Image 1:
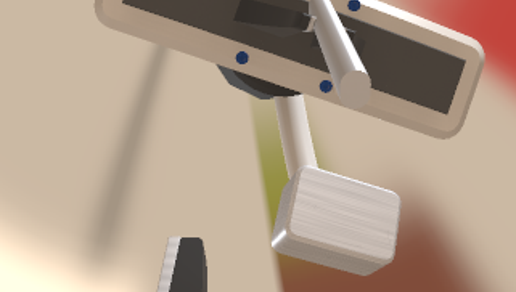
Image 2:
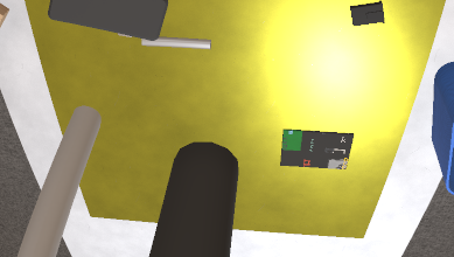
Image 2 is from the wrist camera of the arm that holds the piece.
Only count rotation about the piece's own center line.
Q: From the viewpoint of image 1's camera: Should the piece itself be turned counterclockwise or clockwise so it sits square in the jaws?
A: Clockwise

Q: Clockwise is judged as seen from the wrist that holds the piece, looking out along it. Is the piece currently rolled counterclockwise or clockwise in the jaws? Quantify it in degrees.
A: 20 degrees clockwise

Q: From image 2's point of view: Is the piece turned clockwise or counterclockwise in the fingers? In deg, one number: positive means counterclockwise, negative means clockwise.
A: -20

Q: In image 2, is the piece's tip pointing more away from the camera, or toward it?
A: Away

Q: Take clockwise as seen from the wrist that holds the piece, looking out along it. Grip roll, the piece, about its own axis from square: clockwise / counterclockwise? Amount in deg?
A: 20 degrees clockwise
